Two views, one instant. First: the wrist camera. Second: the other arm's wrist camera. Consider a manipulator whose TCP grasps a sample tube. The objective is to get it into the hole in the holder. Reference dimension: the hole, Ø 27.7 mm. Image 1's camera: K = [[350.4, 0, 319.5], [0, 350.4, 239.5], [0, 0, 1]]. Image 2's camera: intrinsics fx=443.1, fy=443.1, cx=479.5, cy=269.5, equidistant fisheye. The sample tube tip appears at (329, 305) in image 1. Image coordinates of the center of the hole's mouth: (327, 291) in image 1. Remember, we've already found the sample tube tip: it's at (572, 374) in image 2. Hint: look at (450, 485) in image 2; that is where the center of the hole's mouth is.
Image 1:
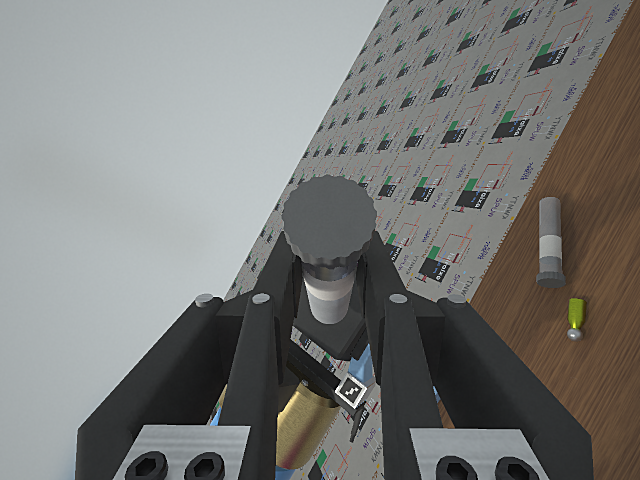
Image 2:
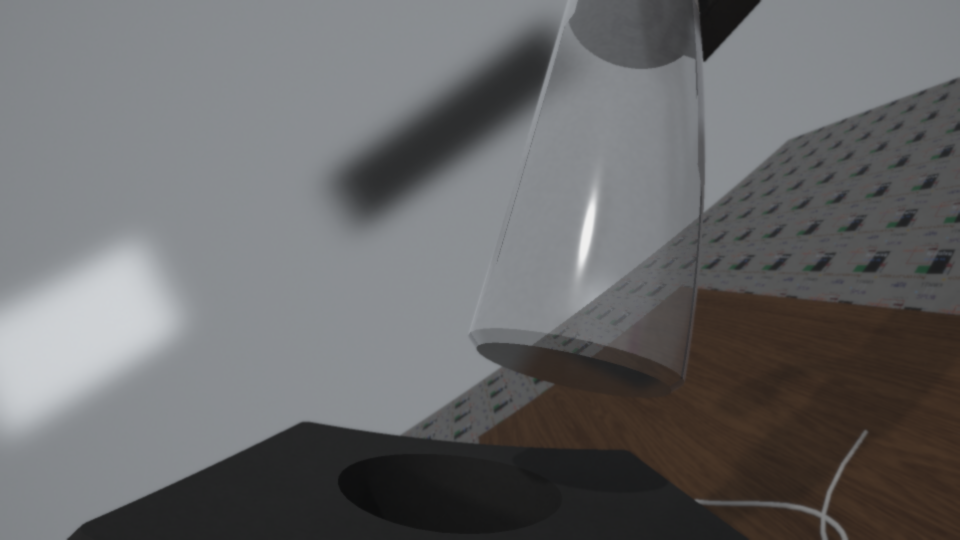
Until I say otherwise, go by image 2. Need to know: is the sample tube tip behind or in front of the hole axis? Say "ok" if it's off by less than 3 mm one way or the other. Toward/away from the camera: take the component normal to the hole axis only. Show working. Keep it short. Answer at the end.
Image 2: leading end at (572, 374), hole at (450, 485)
Image 1: leading end at (329, 305), hole at (327, 291)
Let g be the gap along the axis, d the offset away from image 2's camera, and s the offset to the right in image 2
s ≈ 12.8 mm
In image 2 it looks 12.4 mm out along the axis: 0.94 g + 0.34 d - 0.04 s = 12.4
In image 1 it looks 6.3 mm across the axis (down is positive): -1.0 d + 0.06 s = 6.3
Solving: g = 15.7 mm, d = -5.5 mm
Final answer: in front
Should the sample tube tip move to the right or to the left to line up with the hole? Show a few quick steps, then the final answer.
Leading end at (572, 374), hole at (450, 485)
Gap along the axis ≈ 15.9 mm
Pushed straight in, it lands at (556, 511)
Its miss has a component of 109.0 px to the right
Scale that way ≈ 8.54 px/mm
Offset = 109.0 / 8.54 = 12.8 mm
Final answer: left
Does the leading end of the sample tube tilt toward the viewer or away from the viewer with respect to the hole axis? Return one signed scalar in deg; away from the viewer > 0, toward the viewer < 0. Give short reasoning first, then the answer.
If it were straight, the sample tube would be seen about 85° from end-on
It's seen about 99° from end-on
Its tail end leans 99 - 85 = 14° away from the viewer, so its leading end points toward the viewer
Final answer: -14
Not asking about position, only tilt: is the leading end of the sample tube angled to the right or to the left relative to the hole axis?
left
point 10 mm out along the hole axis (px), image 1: (323, 288)
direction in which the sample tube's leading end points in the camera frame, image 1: [0.02, 0.40, 0.92]
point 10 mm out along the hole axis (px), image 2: (456, 409)
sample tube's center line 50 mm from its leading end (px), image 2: (628, 57)
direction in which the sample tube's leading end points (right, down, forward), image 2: [-0.28, 0.90, -0.33]
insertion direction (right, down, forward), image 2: [-0.09, 0.99, -0.14]
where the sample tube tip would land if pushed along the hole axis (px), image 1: (335, 309)
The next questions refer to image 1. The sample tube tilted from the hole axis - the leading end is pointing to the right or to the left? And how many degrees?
left, 16°
